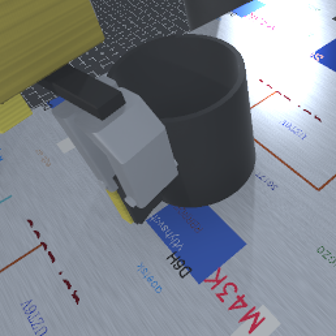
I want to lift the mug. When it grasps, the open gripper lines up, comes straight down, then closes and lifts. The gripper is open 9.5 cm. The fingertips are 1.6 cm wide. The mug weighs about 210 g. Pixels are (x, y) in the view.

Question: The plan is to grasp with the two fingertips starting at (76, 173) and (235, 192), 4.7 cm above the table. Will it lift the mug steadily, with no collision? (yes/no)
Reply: yes
